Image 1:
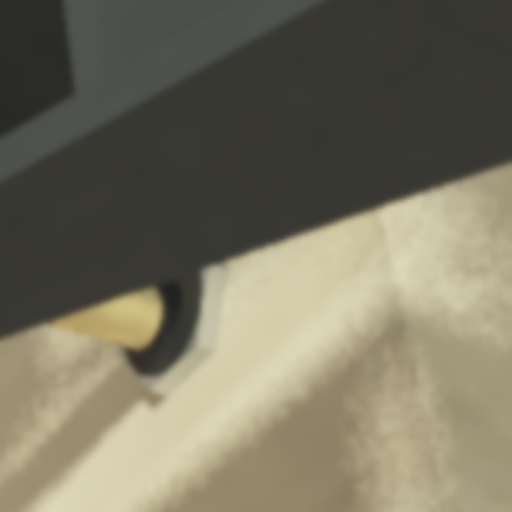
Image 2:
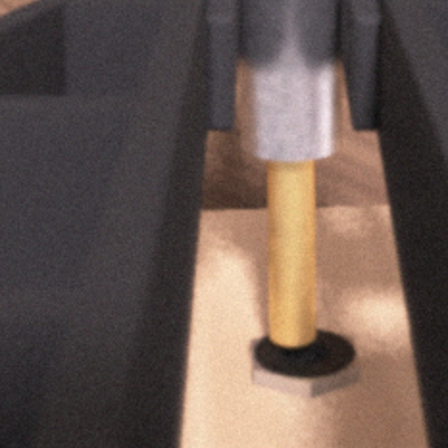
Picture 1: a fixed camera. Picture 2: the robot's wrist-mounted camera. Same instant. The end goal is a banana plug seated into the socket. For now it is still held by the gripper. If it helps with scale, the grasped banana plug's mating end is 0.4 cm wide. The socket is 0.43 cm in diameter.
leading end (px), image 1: (150, 319)
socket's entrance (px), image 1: (162, 309)
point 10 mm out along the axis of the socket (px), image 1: (30, 270)
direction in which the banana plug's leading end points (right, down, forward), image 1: [0.79, 0.12, 0.60]
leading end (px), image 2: (292, 341)
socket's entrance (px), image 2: (304, 352)
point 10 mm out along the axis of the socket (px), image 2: (305, 246)
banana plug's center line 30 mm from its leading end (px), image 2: (289, 3)
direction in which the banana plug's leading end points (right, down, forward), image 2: [0.01, 0.97, 0.25]
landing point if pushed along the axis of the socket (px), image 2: (292, 352)
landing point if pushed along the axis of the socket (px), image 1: (164, 323)

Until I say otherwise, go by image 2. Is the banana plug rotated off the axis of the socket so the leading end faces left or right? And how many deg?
right, 1 degree

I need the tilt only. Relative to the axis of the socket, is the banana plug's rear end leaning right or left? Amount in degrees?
left, 1 degree

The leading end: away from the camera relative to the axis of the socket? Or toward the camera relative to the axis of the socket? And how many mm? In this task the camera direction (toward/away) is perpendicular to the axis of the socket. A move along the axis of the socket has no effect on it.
0.0 mm

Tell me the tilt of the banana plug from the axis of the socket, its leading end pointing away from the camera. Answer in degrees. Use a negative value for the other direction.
-1

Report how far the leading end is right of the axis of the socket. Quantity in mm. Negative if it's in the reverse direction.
-1.0

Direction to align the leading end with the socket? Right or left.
right
